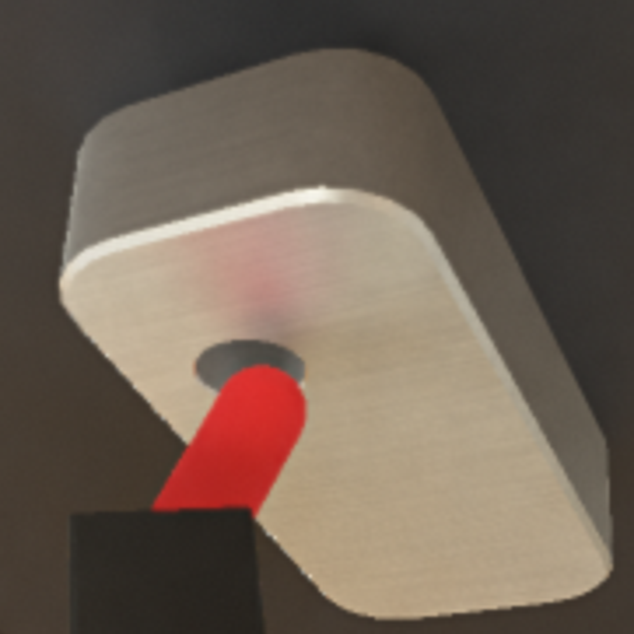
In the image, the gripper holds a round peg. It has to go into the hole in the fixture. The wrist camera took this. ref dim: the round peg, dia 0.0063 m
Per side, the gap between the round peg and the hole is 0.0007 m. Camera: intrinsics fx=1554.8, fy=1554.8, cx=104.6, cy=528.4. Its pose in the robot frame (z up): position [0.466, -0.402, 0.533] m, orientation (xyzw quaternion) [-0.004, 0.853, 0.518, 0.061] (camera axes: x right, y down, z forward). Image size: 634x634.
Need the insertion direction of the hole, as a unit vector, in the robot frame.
[0.00, 0.00, -1.00]

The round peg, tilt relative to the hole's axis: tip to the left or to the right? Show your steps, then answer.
Tip at (279, 378)
10 mm back along its center line: (217, 488)
If it were straight, that would be at (271, 504)
The difference has a component of 54.9 px to the left
At about 15.01 px/mm, that's 54.9 / 15.01 = 3.7 mm
Its back end leans asin(3.7 / 10) = 22° that way, so its tip points to the right
Answer: right

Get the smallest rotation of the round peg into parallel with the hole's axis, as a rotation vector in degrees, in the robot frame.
[-2, -21, 0]

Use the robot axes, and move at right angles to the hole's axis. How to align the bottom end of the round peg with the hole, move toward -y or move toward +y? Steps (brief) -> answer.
Move to the right ≈ -2.1 mm, along [-1.00, 0.01, 0.00]
Move away from the viewer ≈ 1.8 mm, along [0.01, 1.00, 0.00]
y: -2.1 × 0.01 + 1.8 × 1.0 = 1.8 mm
Answer: +y

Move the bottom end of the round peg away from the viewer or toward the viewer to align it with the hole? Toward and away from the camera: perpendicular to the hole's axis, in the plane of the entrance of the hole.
away

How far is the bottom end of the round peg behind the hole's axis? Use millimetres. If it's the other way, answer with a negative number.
-1.8

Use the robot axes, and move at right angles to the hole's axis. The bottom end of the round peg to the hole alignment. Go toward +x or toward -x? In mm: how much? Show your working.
Move to the right ≈ -2.1 mm, along [-1.00, 0.01, 0.00]
Move away from the viewer ≈ 1.8 mm, along [0.01, 1.00, 0.00]
x: -2.1 × -1.0 + 1.8 × 0.01 = 2.1 mm
Answer: 2.1 mm +x
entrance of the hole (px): (249, 372)
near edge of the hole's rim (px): (251, 341)
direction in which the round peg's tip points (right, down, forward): [0.46, -0.78, 0.43]
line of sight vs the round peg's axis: 57 deg
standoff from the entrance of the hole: 1.6 mm
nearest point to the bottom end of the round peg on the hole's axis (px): (248, 390)
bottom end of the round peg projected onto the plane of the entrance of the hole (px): (281, 360)
